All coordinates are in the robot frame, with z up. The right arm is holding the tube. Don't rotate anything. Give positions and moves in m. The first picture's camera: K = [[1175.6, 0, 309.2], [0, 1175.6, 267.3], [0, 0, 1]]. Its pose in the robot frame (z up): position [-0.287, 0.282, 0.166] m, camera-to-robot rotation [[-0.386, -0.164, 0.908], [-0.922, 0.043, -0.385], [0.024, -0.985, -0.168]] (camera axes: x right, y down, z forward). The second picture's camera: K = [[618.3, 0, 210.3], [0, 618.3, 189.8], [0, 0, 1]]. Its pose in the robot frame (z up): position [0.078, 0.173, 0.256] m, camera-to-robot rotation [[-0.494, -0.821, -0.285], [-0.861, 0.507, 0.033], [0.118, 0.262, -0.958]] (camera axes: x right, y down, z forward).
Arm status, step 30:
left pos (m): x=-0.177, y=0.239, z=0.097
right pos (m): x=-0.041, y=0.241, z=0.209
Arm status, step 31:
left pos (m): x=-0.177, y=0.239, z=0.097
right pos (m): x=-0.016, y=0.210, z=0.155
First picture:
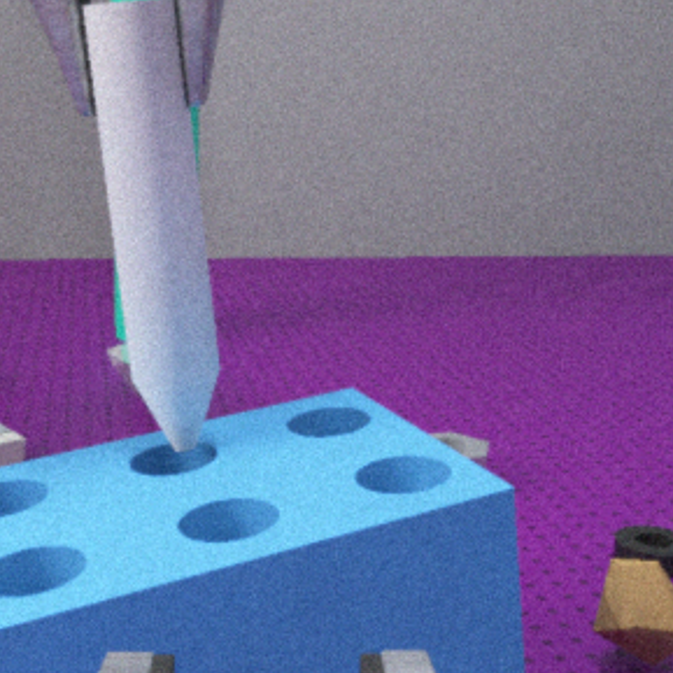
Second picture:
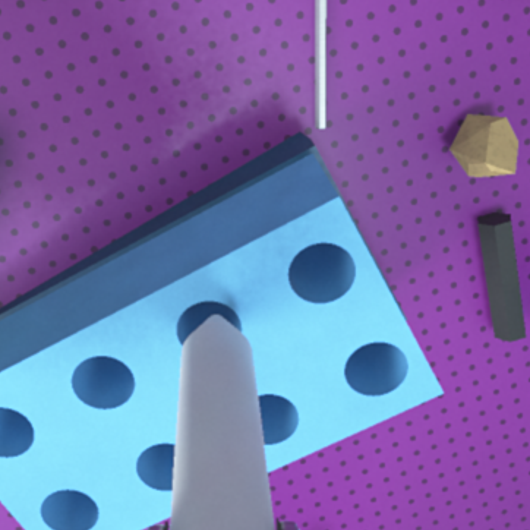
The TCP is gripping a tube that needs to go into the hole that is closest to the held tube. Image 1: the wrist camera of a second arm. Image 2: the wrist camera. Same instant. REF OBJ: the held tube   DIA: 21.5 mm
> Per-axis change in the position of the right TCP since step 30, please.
x=0.025, y=-0.031, z=-0.054
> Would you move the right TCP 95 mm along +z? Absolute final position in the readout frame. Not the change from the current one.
x=-0.016, y=0.210, z=0.250
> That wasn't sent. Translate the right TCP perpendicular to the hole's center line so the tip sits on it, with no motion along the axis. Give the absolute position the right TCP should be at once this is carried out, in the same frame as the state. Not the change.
x=-0.018, y=0.214, z=0.155
